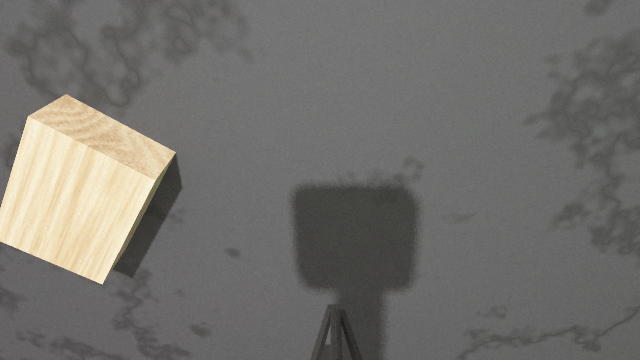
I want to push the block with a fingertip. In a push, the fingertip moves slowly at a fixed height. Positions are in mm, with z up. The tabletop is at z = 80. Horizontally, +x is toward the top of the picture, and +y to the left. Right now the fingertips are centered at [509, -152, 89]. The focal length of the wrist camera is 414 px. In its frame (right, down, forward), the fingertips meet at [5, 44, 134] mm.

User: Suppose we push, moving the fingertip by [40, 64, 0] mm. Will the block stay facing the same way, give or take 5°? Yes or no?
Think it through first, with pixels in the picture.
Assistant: The push goes from [335, 314] to [108, 209].
In the picture, it goes mostly left.
The center of mass is at [85, 194]. Projected to the push's height, it's at [82, 197].
The push's line passes through the center of mass.
Pushing left, through the center of mass, slides it with almost no turn.
Answer: Yes

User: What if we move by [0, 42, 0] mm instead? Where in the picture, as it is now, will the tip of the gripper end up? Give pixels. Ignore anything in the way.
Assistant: [206, 313]
